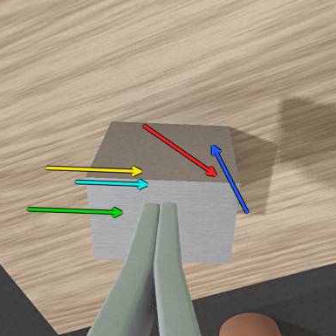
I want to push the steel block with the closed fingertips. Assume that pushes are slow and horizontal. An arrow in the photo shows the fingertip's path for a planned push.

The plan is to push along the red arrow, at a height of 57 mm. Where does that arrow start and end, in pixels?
From (144, 125) to (214, 174)

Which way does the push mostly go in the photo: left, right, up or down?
right

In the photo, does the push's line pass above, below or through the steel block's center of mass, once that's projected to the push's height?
Above it

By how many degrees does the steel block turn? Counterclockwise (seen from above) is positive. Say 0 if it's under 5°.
-19
